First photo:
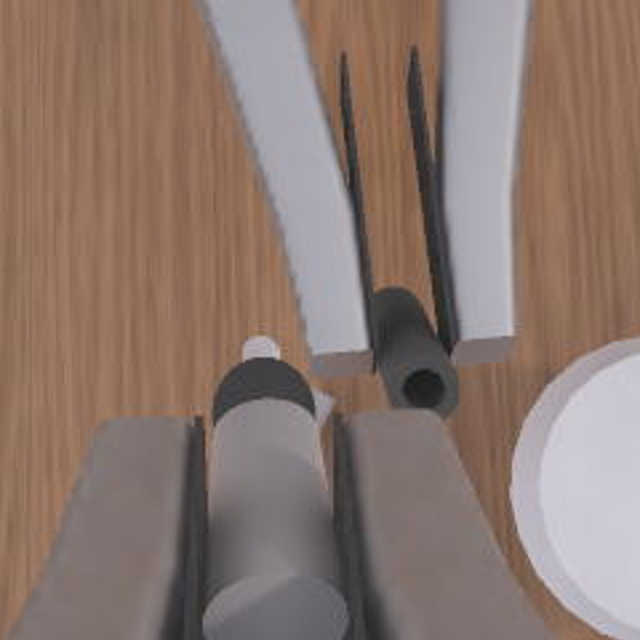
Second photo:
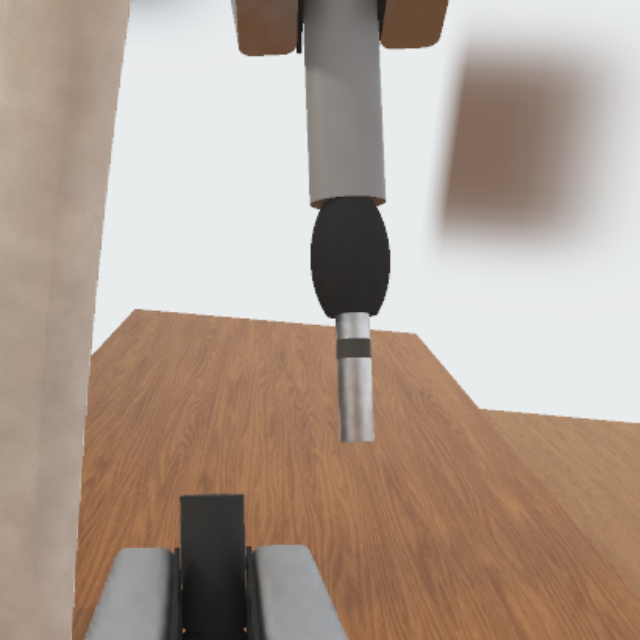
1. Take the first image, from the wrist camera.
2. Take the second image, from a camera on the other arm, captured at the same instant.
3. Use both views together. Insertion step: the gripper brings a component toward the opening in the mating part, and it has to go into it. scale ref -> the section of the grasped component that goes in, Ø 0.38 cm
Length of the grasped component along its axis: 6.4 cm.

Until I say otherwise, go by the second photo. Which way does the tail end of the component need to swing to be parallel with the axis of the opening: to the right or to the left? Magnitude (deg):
0 deg
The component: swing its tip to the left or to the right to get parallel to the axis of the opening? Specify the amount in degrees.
0 deg
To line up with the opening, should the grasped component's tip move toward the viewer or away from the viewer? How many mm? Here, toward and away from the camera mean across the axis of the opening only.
Away, 6 mm
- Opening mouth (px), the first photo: (424, 390)
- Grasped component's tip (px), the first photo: (260, 354)
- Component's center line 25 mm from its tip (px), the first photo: (264, 427)
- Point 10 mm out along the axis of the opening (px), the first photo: (435, 418)
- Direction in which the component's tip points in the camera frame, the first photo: [-0.03, -0.11, 0.99]
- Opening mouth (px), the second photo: (211, 495)
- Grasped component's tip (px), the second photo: (357, 442)
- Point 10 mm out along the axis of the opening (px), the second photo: (210, 410)
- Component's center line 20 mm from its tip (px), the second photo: (350, 263)
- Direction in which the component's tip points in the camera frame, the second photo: [0.03, 1.00, -0.08]
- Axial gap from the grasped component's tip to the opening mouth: 6 mm
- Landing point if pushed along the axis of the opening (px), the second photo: (358, 494)
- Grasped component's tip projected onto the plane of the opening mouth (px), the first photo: (260, 340)
